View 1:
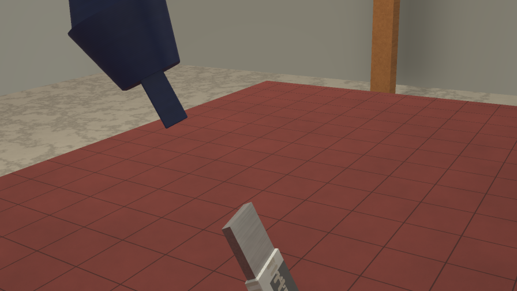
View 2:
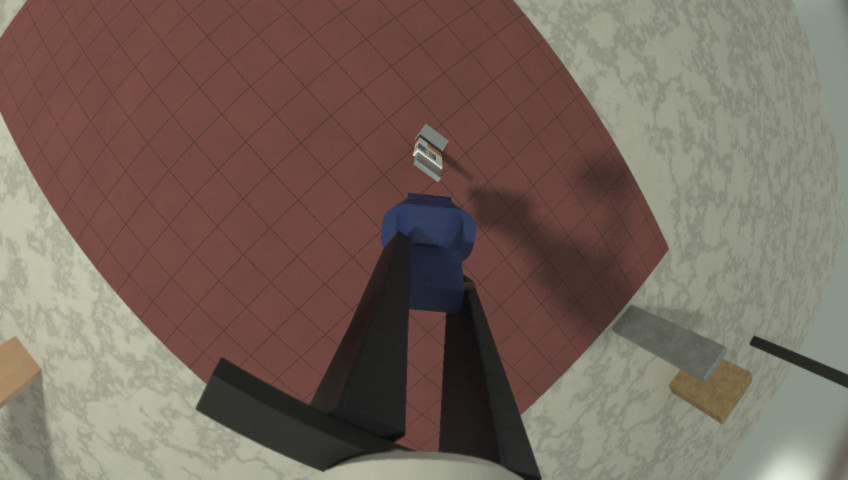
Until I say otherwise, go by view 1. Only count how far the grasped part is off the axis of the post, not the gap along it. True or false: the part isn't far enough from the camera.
True

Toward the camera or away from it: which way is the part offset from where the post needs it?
Toward

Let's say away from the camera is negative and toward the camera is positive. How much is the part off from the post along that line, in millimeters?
+2.4 mm

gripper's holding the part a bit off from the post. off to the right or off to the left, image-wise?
to the left

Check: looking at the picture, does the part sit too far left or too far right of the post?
Too far left

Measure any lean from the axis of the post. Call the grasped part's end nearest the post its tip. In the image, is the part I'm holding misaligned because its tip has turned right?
Yes
